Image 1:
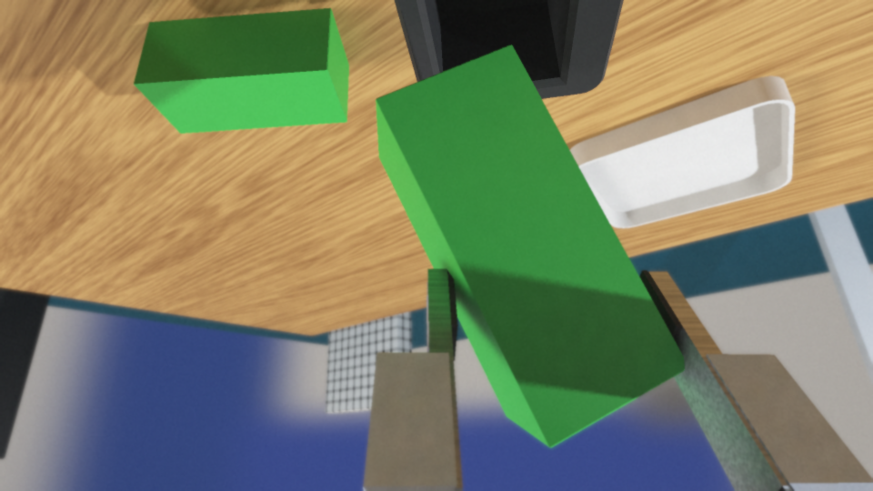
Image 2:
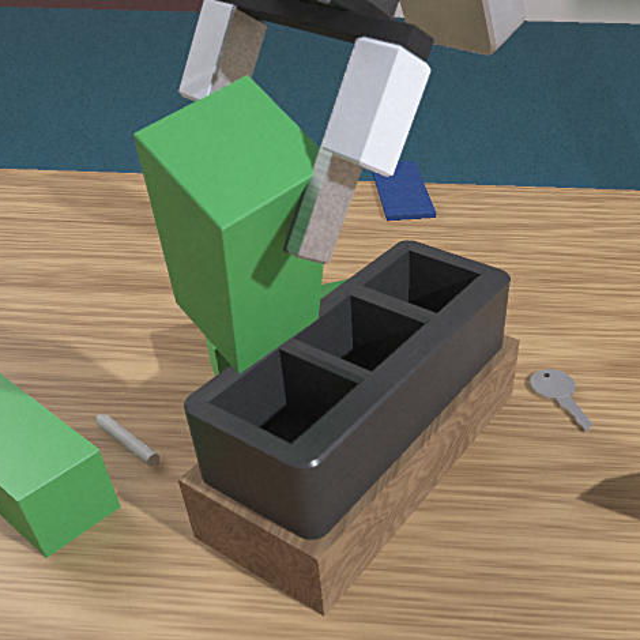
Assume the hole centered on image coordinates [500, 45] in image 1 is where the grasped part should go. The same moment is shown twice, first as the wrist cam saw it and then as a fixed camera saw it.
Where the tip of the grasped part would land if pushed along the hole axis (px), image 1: [433, 40]
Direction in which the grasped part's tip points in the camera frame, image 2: [-0.16, 0.37, 0.91]
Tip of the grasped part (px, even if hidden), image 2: [248, 311]
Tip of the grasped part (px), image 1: [437, 106]
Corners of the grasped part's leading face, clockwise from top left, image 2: [177, 303], [256, 253], [316, 319], [239, 373]

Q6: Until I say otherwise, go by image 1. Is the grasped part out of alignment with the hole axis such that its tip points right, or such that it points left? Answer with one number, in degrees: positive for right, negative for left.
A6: -22.1

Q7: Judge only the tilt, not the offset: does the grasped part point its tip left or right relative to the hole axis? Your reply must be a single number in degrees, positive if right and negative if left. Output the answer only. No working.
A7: -22.1

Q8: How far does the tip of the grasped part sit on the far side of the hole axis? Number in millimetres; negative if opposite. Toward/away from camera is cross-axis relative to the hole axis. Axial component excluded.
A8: -5.6
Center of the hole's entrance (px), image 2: [284, 388]
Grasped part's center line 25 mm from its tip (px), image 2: [245, 276]
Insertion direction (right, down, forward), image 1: [-0.04, -0.93, 0.38]
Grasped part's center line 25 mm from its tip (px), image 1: [476, 182]
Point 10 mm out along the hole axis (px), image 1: [503, 70]

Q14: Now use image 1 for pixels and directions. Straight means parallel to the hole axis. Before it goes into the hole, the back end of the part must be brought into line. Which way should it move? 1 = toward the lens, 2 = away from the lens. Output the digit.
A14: 1

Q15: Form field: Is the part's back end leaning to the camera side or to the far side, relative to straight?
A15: The back end leans 17.0° to the far side.

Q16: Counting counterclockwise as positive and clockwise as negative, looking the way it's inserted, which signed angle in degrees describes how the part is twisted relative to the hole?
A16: -11.7°

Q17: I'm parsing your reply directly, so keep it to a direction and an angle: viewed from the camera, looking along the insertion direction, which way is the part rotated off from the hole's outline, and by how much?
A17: clockwise 11.7°
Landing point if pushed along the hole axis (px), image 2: [256, 362]
